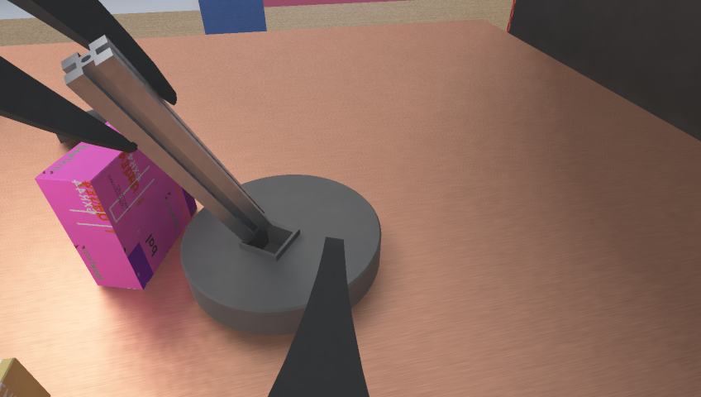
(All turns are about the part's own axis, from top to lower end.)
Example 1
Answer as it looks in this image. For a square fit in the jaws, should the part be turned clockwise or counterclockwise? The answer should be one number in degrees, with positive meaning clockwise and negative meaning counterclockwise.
-30
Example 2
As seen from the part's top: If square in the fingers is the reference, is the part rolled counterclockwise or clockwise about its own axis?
Clockwise
